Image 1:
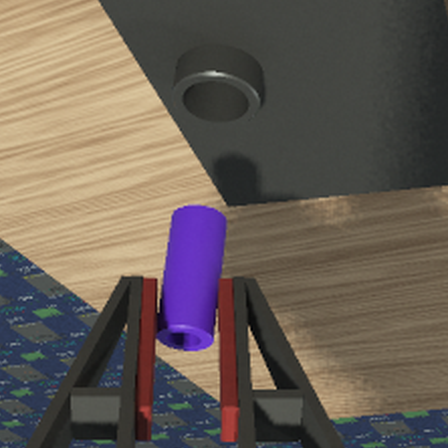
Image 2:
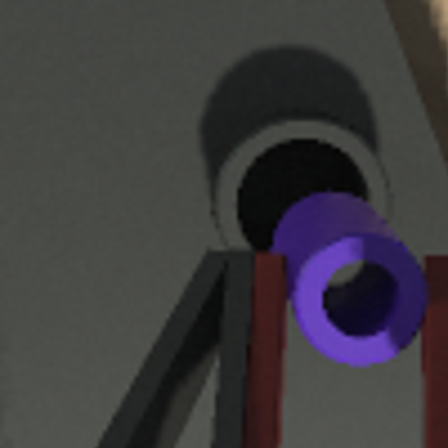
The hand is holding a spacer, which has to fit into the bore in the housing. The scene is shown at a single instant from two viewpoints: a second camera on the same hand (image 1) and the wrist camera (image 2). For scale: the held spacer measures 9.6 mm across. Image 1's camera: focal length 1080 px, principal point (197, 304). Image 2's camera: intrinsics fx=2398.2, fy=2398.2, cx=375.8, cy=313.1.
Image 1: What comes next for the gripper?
It's lined up and straight, so slide it straight in.
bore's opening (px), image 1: (215, 102)
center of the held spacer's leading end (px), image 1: (199, 219)
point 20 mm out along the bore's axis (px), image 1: (203, 195)
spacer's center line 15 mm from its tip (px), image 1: (189, 297)
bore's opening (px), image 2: (303, 205)
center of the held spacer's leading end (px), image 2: (331, 250)
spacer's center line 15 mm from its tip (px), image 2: (350, 281)
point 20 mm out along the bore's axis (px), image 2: (325, 237)
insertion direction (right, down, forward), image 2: [-0.12, -0.18, 0.98]
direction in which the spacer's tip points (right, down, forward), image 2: [-0.11, -0.18, 0.98]
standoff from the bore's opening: 25.0 mm
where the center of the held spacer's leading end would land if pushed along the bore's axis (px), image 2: (303, 208)
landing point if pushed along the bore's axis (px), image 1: (215, 101)
